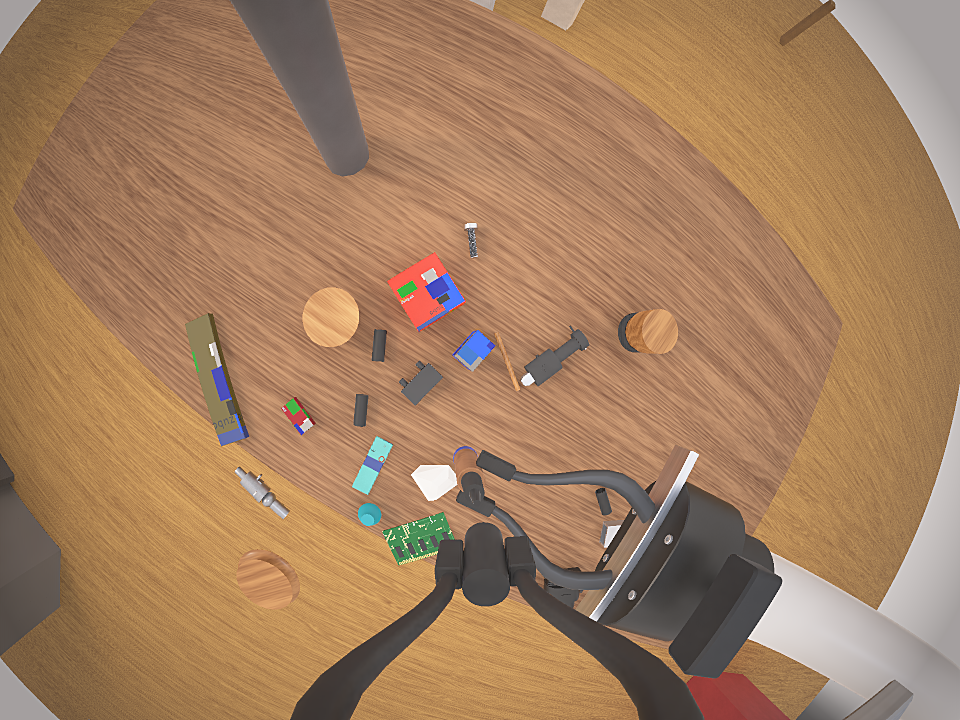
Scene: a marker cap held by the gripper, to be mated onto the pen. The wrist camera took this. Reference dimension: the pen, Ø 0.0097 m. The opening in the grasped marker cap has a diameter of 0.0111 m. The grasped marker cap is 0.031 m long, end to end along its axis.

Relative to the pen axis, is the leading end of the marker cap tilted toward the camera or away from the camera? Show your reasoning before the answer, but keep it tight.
If it were straight, the marker cap would be seen about 28° from end-on
It's seen about 27° from end-on
Its back end leans 28 - 27 = 1° toward the camera, so its leading end points away from the camera
Final answer: Away

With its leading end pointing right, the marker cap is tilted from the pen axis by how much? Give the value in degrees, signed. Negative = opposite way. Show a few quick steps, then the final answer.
Leading end at [483, 538]
30 mm back along its center line: [485, 585]
If it were straight, that would be at [495, 586]
The difference has a component of 9.4 px left
At about 3.65 px/mm, that's 9.4 / 3.65 = 2.6 mm
Its back end leans asin(2.6 / 30) = 5° that way, so its leading end points right
Final answer: +5

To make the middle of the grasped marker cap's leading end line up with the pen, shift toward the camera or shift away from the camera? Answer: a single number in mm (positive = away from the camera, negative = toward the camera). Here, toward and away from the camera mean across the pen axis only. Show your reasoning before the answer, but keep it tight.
Leading end at [483, 538], pen at [477, 503]
Gap along the axis ≈ 24.0 mm
Pushed straight on, it lands at [476, 511]
Its miss has a component of 8.1 px away from the camera
Scale that way ≈ 2.26 px/mm
Offset = 8.1 / 2.26 = 3.6 mm
Final answer: -3.6

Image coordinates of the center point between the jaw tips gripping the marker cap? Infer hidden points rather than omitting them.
[484, 548]

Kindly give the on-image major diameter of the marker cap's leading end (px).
38 px

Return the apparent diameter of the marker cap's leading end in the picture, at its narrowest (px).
32 px

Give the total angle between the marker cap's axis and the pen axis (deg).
5°
